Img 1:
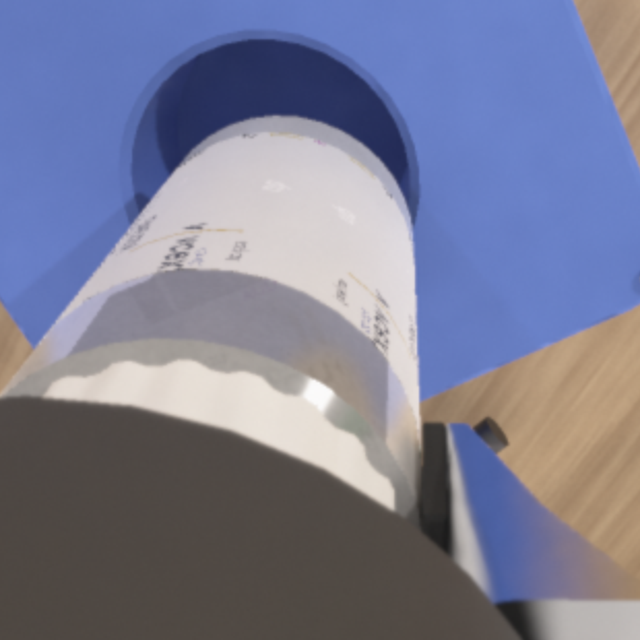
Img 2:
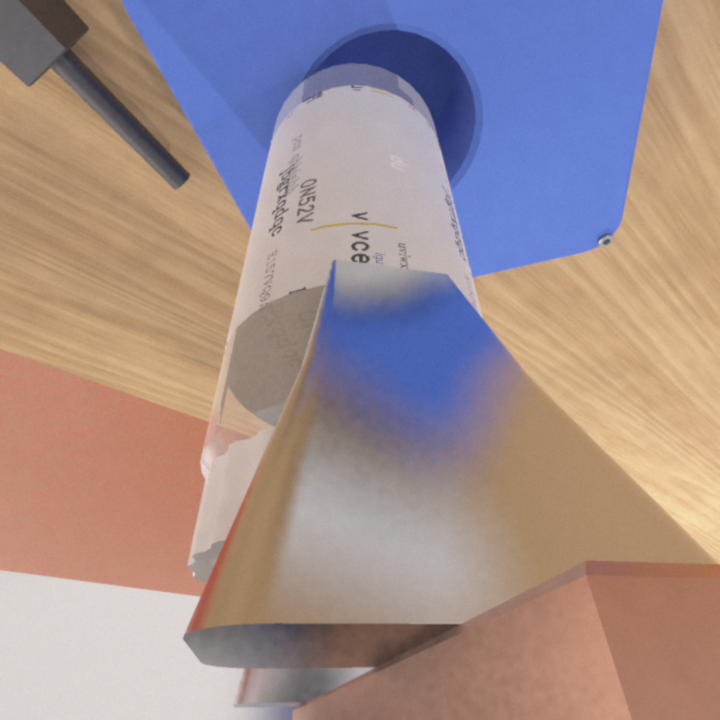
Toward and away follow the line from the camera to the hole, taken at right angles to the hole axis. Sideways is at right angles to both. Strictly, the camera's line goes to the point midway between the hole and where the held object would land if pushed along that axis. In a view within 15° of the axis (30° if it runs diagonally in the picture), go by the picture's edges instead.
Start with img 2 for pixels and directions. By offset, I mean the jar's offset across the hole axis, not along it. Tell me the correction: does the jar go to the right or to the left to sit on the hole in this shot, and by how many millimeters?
To the right, 9.7 millimeters

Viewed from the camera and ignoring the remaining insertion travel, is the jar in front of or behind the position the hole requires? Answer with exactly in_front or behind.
behind
